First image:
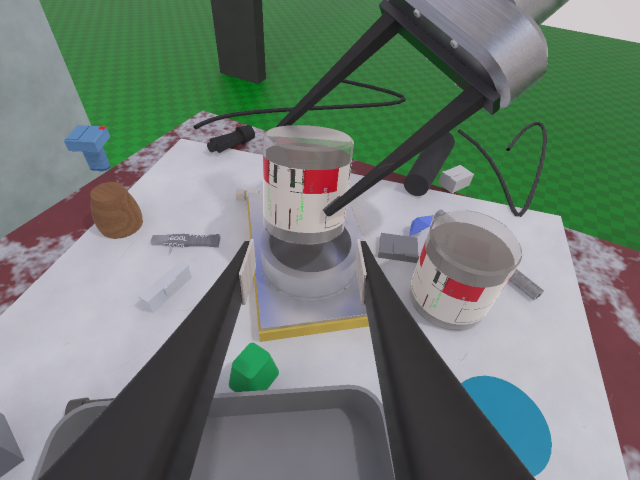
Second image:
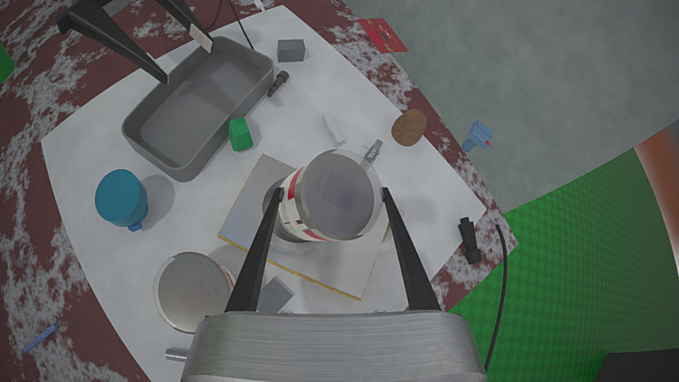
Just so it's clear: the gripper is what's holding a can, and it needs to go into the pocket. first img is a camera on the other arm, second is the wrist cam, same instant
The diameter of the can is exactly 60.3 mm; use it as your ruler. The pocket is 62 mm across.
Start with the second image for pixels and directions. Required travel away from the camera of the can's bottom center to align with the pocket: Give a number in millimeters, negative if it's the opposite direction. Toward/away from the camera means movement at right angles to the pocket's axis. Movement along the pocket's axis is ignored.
-3.4
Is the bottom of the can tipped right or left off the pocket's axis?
left
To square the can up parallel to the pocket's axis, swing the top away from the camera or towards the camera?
away
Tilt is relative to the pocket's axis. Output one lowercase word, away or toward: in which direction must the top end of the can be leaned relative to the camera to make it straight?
away
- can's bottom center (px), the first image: x=303, y=225
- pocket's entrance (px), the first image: x=310, y=240
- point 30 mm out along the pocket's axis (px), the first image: x=311, y=210
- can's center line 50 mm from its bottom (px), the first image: x=307, y=161
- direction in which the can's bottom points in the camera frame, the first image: [-0.07, 0.87, 0.49]
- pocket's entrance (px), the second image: x=297, y=207
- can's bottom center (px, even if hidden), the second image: x=309, y=205
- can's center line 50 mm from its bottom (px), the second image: x=334, y=197
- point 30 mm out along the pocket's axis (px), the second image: x=301, y=196
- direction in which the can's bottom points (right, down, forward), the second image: [-0.44, 0.15, 0.88]
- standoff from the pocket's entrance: 8.2 mm
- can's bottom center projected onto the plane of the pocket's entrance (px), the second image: x=308, y=207
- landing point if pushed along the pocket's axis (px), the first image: x=303, y=233
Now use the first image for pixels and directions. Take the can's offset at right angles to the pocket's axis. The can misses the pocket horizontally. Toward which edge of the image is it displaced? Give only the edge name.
left
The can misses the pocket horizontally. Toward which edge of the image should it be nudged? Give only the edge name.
right
